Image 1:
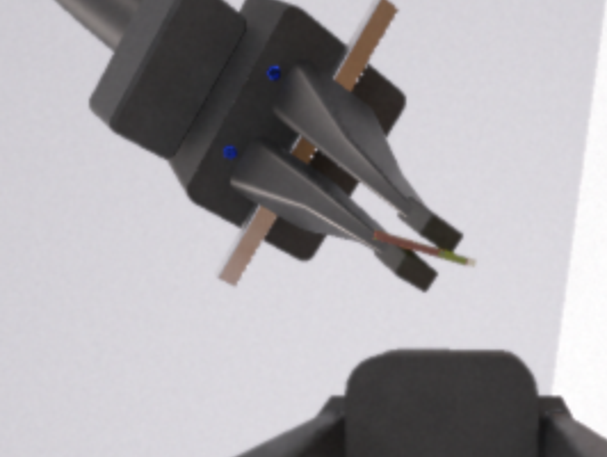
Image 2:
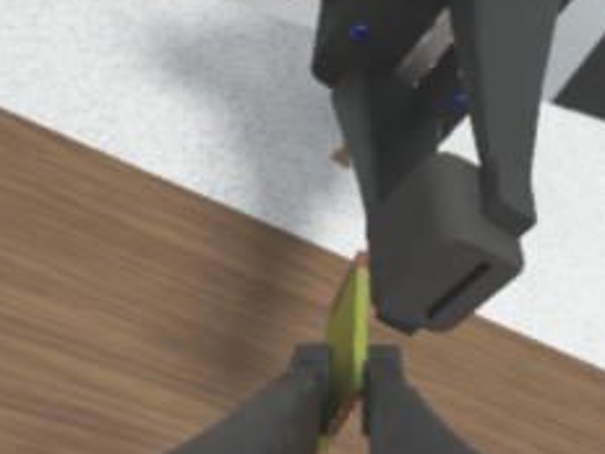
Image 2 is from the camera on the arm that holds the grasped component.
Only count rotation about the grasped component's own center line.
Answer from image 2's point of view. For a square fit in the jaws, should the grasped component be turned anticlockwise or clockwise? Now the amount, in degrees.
18° anticlockwise
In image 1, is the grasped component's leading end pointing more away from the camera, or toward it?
Toward
